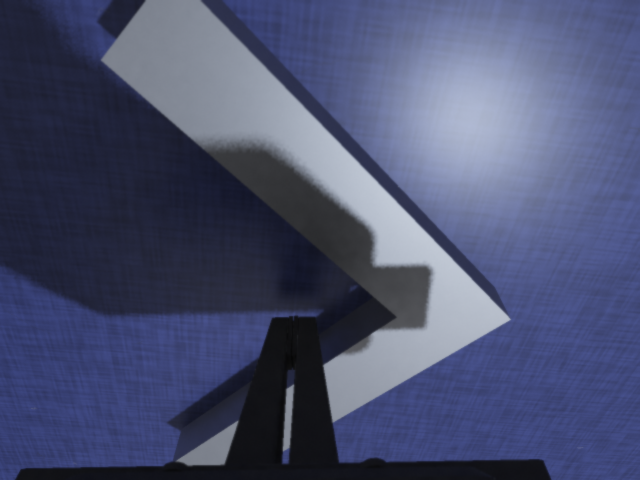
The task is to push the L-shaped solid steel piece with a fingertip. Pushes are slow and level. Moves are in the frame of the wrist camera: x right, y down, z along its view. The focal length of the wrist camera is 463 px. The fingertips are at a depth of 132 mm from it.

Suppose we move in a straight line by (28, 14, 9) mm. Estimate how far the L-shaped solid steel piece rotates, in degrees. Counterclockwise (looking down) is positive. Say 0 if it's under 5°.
8

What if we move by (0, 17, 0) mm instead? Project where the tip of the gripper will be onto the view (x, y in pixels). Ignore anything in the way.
(294, 381)

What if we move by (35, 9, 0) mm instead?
(418, 354)
